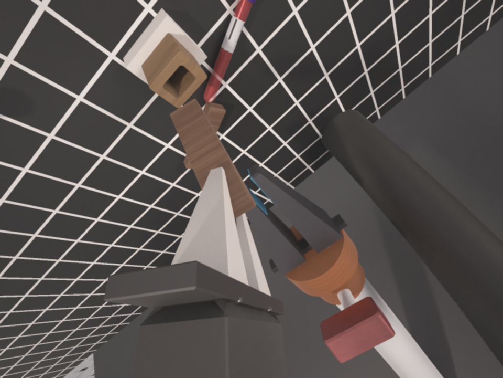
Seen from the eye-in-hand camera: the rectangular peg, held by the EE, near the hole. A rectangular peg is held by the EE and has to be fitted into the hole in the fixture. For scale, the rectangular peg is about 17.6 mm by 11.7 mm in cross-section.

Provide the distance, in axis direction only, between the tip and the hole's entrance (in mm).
34
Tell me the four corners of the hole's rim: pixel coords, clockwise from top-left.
(181, 63), (196, 77), (177, 99), (161, 86)
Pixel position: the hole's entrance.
(179, 82)
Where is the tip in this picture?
(187, 112)
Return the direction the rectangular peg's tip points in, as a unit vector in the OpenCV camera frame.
[-0.41, -0.72, 0.56]
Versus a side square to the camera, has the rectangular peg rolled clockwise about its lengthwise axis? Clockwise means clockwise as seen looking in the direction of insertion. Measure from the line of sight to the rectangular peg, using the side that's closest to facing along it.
no
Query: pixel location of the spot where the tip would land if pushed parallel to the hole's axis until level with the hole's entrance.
(173, 84)
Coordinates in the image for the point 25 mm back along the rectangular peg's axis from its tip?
(199, 138)
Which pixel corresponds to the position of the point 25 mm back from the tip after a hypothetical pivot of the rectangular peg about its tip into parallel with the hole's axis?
(199, 138)
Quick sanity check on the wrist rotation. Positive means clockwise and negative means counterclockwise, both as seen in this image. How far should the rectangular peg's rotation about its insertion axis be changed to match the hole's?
-17°
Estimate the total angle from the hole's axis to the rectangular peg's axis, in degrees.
0
